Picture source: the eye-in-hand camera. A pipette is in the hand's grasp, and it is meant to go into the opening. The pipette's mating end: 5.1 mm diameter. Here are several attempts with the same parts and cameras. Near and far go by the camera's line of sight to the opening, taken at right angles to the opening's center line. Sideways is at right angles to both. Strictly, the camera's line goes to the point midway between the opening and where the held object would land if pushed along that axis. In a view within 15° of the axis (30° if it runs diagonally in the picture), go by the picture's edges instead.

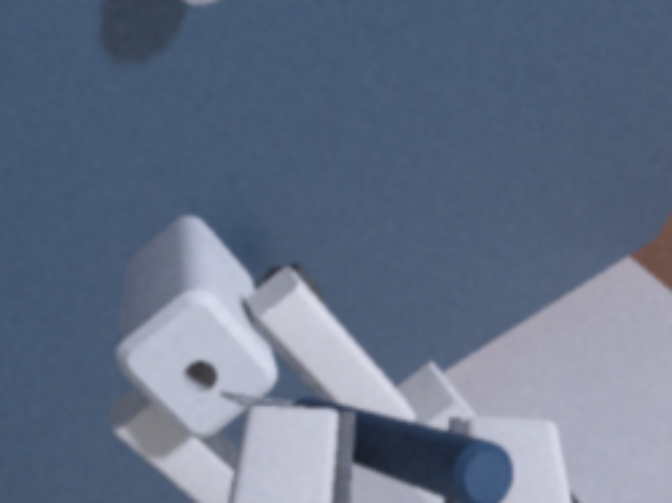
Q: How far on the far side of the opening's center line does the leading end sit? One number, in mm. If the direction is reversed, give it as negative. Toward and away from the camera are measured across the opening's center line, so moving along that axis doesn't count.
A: -0.9

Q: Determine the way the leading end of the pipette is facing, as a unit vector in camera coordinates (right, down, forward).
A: [-0.41, -0.09, 0.91]

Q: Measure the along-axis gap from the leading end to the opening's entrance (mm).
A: 12.9 mm

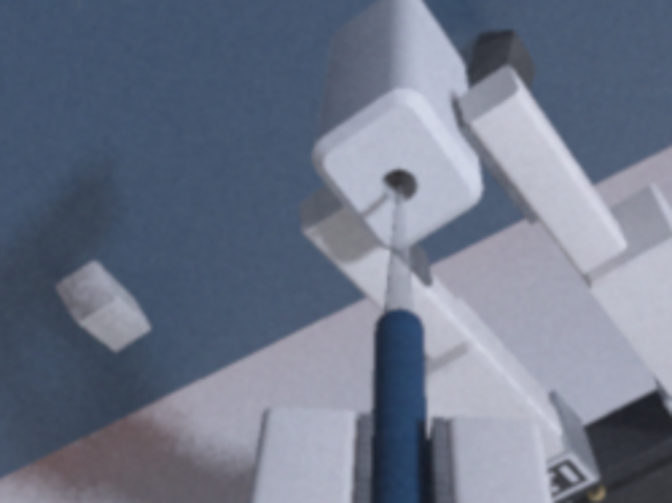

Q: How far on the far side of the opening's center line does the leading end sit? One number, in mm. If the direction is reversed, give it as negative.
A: 0.0

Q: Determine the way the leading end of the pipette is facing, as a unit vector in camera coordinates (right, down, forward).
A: [0.01, -0.59, 0.80]

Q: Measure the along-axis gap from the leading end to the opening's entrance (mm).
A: 1.1 mm

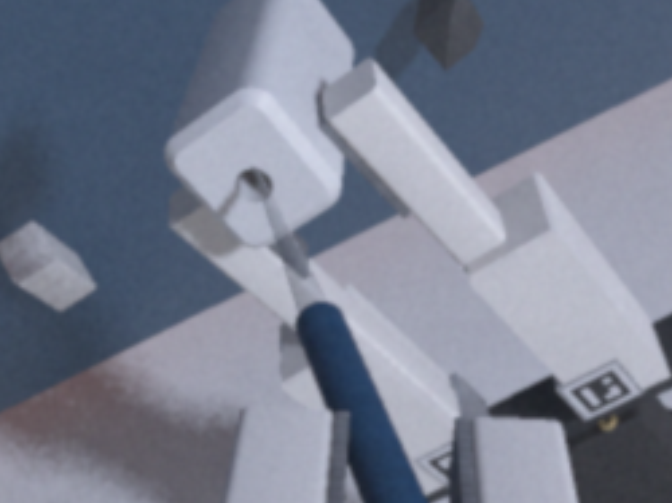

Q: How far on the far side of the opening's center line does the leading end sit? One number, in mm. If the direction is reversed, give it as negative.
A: -3.9

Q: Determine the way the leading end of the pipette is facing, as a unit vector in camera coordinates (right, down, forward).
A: [-0.29, -0.62, 0.73]

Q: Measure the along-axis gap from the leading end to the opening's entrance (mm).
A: 0.8 mm

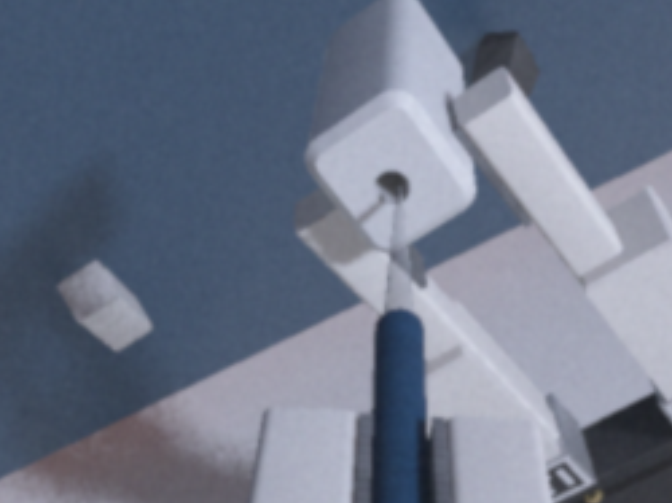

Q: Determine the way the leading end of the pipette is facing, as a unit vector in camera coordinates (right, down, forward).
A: [0.01, -0.59, 0.80]

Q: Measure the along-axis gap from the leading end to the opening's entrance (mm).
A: 0.2 mm

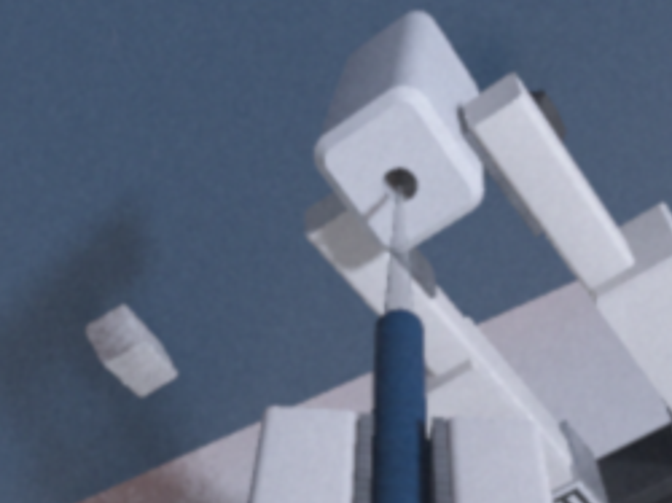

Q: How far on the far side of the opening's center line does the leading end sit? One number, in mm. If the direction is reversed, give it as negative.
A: 0.1

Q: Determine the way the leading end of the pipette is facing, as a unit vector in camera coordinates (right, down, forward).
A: [0.01, -0.59, 0.80]

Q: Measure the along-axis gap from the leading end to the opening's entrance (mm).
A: 1.5 mm

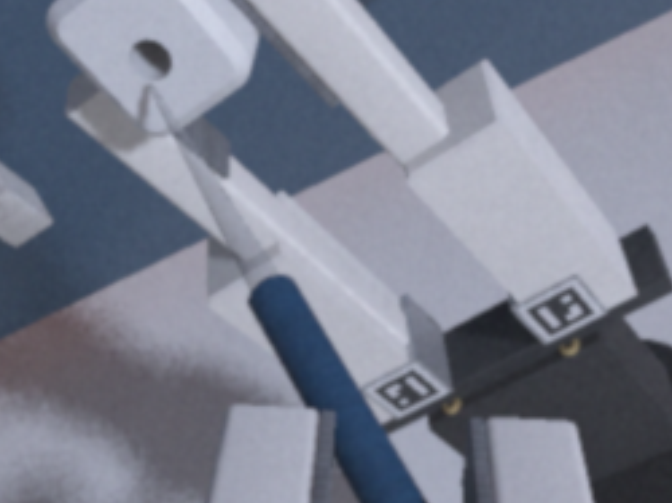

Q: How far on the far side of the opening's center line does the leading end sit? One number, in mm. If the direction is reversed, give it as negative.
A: 3.5

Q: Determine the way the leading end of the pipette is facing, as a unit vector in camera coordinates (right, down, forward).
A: [-0.46, -0.75, 0.48]

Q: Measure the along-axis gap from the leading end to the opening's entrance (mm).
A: 1.2 mm

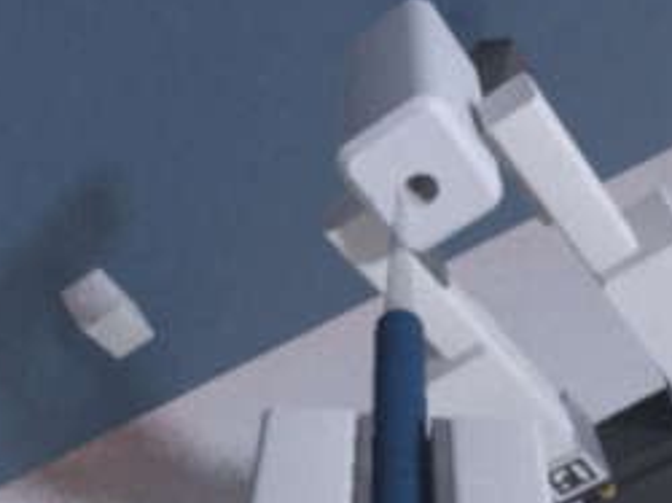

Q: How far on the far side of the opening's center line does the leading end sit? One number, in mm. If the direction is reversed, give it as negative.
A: -3.3

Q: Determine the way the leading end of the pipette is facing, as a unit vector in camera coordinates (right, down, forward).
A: [0.01, -0.59, 0.80]

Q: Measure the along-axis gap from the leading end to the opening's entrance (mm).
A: 6.0 mm

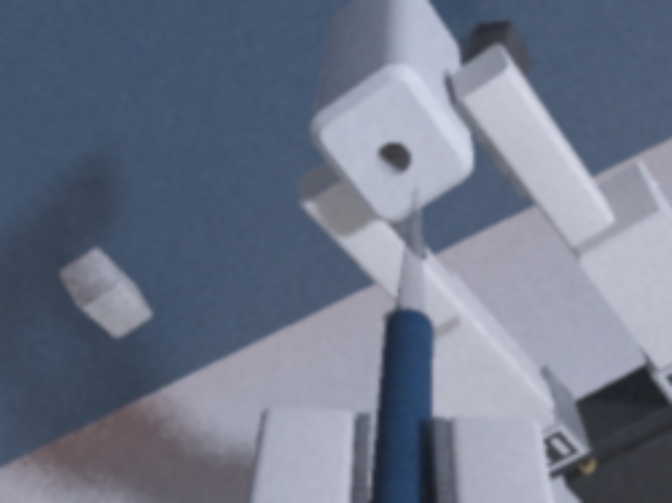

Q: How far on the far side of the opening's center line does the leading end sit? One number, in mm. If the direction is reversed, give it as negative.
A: 0.8

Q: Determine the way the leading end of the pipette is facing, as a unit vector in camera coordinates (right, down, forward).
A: [0.05, -0.60, 0.80]

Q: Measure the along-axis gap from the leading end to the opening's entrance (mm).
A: 11.9 mm
